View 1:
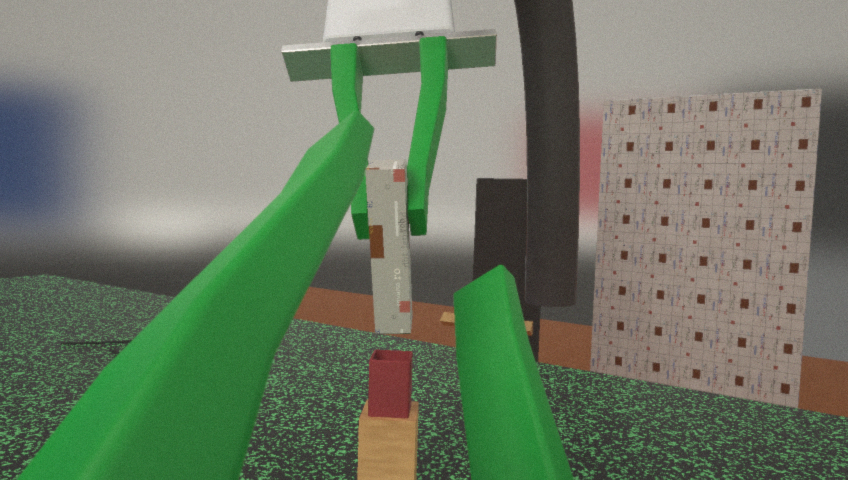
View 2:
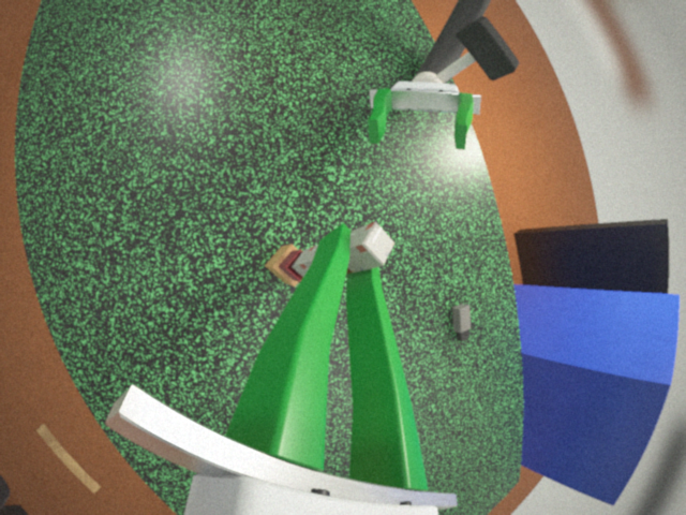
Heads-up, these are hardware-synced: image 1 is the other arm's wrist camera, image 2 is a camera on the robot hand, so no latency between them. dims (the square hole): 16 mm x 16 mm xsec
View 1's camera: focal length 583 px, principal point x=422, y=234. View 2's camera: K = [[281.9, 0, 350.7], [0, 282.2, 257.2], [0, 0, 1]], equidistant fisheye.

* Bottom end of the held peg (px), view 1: x=394, y=326
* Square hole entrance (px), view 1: x=391, y=355
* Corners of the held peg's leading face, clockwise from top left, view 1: x=380, y=319, x=410, y=319, x=408, y=333, x=377, y=334
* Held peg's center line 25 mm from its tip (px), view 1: x=392, y=276
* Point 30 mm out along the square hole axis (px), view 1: x=393, y=290
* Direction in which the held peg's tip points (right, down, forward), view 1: [0.03, 0.95, 0.32]
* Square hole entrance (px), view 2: x=301, y=266
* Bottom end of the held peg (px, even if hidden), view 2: x=305, y=265
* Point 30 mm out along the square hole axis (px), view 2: x=314, y=267
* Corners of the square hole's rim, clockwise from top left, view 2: x=300, y=251, x=315, y=265, x=302, y=281, x=286, y=267
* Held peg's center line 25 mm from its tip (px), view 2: x=324, y=260
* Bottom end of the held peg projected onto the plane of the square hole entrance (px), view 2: x=300, y=265
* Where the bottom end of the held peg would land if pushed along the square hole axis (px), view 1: x=393, y=355
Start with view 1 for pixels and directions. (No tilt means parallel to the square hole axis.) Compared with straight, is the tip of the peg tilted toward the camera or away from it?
The tip is tilted 15° away from the camera.
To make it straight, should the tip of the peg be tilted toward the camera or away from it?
The tip should be tilted 15° toward the camera.
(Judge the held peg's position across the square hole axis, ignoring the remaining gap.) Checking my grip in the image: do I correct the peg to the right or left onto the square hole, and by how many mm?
Left, 0.9 mm
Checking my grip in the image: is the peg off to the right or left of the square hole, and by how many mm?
Right, 0.9 mm
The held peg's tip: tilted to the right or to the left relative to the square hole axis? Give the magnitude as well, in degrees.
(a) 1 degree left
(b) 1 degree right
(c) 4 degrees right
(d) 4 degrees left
c
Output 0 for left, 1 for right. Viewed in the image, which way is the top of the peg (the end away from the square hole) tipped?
0
